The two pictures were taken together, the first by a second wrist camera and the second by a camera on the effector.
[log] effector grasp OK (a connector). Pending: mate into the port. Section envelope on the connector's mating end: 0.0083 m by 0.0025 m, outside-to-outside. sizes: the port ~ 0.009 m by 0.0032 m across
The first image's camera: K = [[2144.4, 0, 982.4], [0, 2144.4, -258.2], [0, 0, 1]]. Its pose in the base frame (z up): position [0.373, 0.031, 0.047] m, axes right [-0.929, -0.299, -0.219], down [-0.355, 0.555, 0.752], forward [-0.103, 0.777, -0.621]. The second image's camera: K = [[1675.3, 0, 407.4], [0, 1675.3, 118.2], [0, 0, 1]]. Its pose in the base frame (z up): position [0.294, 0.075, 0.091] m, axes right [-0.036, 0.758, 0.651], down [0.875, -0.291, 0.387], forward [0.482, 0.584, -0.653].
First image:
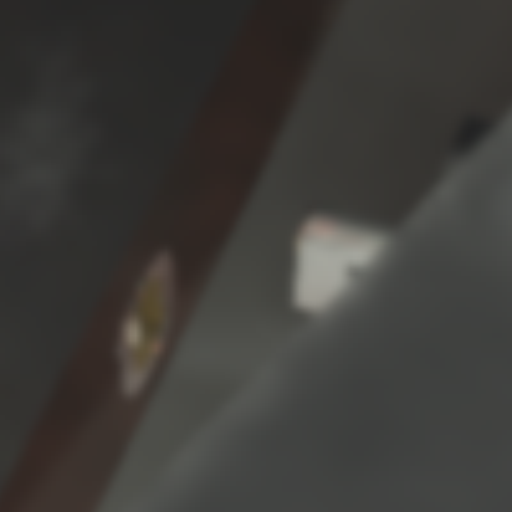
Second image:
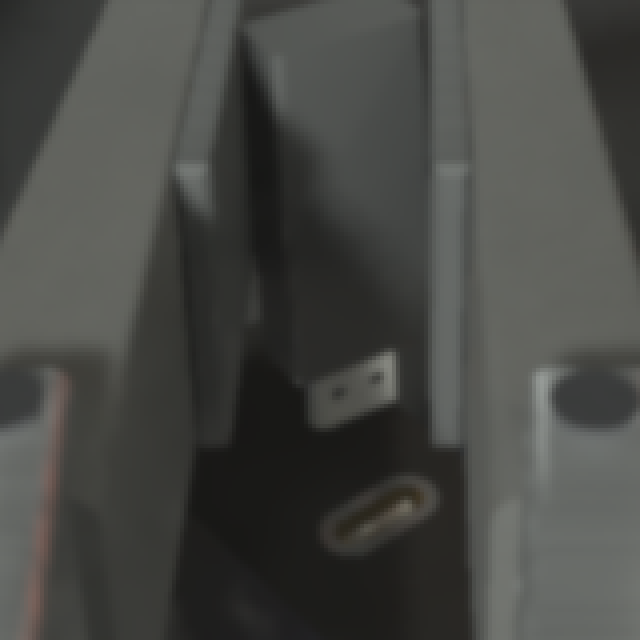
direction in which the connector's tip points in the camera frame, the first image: [-0.95, -0.30, -0.07]
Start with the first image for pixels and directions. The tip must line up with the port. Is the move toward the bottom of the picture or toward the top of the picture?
down
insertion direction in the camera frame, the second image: [0.00, 0.86, 0.51]
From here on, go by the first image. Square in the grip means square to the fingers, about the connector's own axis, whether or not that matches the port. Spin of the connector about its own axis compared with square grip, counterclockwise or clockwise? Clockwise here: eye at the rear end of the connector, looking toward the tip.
counterclockwise
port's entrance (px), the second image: (379, 514)
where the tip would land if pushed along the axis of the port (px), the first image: (210, 223)
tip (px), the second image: (352, 408)
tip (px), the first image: (303, 253)
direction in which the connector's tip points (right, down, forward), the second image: [0.03, 0.87, 0.50]
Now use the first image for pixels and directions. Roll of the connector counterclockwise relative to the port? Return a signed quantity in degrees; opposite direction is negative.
-9
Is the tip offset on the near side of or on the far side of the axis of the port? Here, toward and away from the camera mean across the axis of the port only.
far side
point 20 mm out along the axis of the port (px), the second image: (377, 322)
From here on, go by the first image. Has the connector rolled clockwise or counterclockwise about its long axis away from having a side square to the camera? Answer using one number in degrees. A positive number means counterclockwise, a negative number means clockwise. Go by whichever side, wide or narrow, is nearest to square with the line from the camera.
-30
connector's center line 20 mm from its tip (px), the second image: (341, 212)
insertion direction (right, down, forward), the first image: [-0.94, -0.33, -0.07]
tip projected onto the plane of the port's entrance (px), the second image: (353, 454)
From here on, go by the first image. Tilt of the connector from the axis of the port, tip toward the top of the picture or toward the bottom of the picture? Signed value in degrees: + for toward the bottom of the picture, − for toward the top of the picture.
2
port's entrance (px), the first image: (147, 324)
